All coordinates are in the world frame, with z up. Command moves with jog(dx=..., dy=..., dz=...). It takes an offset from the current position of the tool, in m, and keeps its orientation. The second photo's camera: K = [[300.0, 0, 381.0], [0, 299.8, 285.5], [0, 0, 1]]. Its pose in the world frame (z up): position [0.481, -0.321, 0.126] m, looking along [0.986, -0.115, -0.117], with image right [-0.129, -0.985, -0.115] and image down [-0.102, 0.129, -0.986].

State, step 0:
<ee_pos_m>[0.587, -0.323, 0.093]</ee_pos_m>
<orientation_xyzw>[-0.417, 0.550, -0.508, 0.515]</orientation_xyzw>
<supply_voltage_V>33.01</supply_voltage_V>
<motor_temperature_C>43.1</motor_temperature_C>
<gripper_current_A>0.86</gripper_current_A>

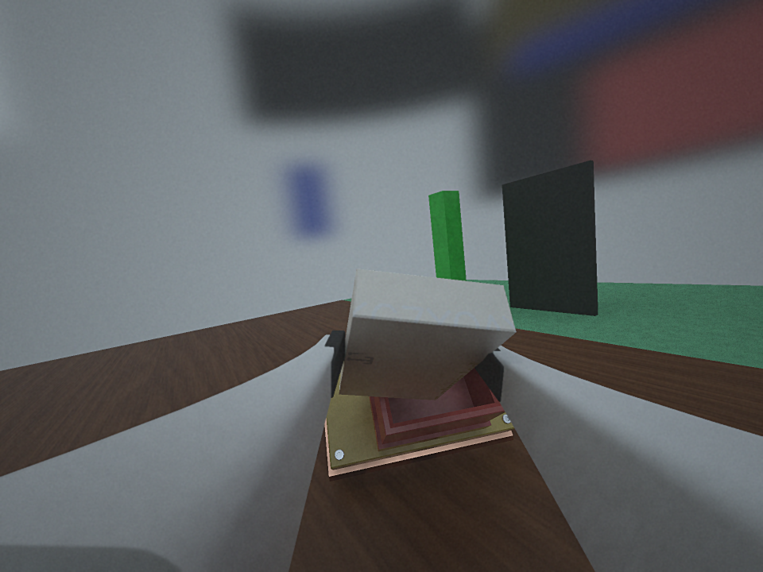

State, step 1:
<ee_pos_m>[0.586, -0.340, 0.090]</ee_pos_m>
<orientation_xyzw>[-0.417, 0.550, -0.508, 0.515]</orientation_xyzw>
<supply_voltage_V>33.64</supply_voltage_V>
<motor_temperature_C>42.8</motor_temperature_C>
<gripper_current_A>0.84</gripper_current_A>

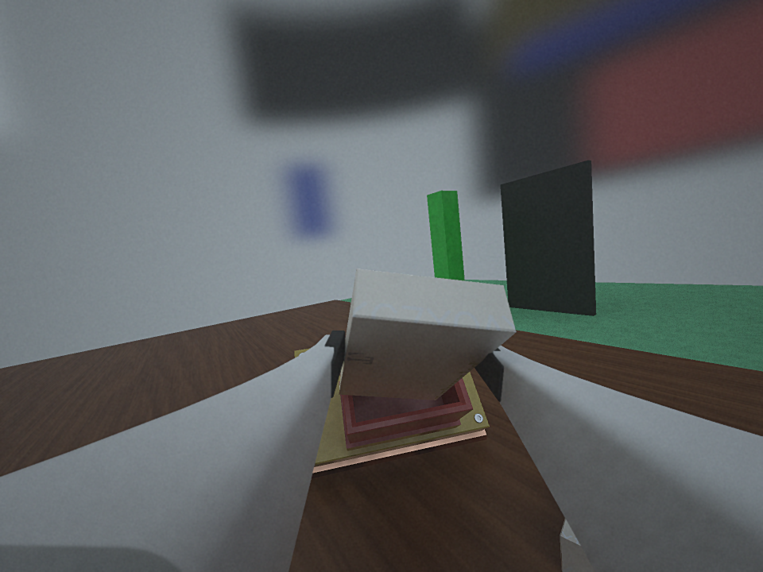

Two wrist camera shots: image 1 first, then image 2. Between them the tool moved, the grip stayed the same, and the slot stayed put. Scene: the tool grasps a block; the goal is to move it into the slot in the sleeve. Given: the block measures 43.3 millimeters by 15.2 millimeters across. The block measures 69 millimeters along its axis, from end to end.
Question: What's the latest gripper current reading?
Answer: 0.84 A
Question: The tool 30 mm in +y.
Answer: jog(dx=0.000, dy=0.030, dz=0.000)
